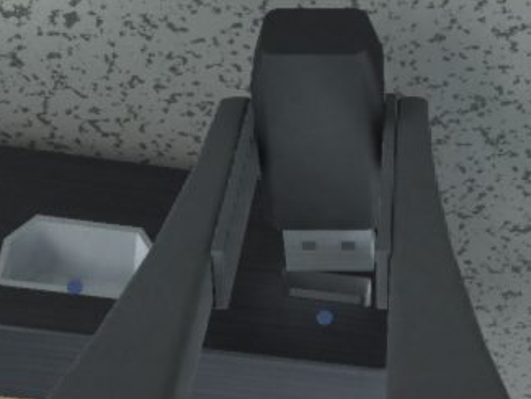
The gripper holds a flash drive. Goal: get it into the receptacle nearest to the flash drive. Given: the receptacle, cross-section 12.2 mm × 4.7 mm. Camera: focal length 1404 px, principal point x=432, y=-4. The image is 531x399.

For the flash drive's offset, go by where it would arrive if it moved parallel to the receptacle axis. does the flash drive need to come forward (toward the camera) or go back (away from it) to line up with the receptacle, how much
forward, 4 mm
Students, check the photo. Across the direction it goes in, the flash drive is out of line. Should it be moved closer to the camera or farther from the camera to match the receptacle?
Closer
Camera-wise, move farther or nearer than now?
Nearer
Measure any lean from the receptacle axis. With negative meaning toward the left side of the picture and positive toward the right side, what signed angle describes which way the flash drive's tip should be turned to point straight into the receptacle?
-11.6°
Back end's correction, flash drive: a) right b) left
a
